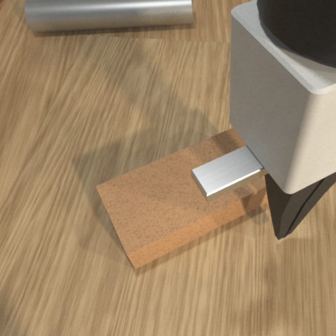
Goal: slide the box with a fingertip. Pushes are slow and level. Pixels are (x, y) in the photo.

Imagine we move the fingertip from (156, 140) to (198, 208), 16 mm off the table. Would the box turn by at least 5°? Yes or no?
No
